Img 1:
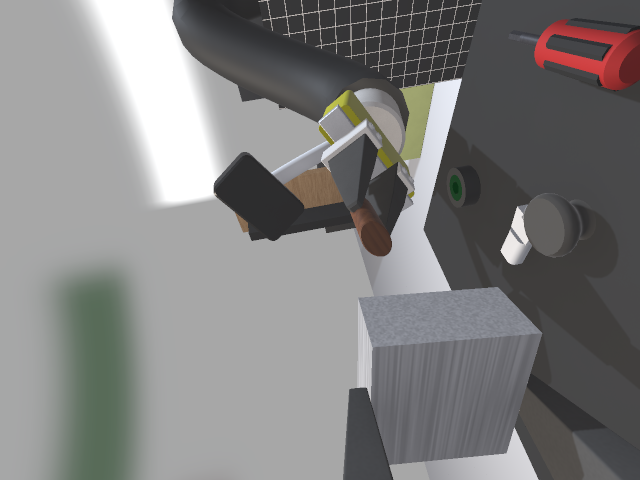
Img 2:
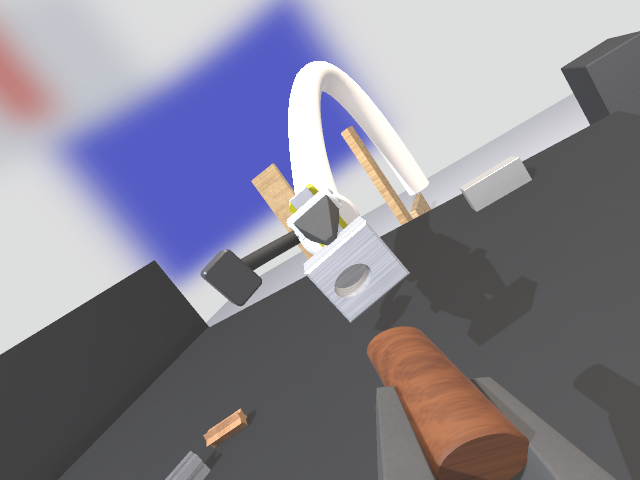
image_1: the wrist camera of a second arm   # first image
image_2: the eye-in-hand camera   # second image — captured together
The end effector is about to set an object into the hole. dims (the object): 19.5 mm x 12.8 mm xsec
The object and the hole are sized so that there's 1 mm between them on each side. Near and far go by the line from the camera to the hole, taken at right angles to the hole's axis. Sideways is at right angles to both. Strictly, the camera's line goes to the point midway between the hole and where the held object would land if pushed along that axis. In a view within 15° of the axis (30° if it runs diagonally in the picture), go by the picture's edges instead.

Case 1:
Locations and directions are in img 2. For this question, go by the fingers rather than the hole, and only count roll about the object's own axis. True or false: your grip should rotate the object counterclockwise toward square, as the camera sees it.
False

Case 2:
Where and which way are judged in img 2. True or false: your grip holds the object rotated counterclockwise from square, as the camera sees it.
True

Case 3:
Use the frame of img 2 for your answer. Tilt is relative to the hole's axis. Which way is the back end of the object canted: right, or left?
It's canted right.

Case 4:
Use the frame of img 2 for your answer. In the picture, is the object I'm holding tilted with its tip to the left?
Yes

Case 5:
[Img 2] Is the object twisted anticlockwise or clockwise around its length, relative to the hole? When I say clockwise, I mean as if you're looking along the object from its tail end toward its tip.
Clockwise

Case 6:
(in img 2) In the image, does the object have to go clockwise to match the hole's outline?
No.
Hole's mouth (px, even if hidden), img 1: (425, 336)
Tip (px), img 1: (376, 239)
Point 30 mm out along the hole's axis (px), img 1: (396, 279)
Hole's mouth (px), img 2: (352, 280)
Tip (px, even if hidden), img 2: (396, 345)
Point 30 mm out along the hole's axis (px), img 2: (364, 303)
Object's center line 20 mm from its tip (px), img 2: (424, 382)
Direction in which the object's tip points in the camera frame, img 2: [-0.14, -0.18, 0.97]
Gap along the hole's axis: 67.4 mm
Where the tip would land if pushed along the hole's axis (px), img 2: (357, 279)
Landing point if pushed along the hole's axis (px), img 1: (427, 342)

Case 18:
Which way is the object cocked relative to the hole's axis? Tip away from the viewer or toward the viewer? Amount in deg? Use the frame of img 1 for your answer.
4 deg toward

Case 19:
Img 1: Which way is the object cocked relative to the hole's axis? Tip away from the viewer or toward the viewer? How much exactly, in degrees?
4 deg toward
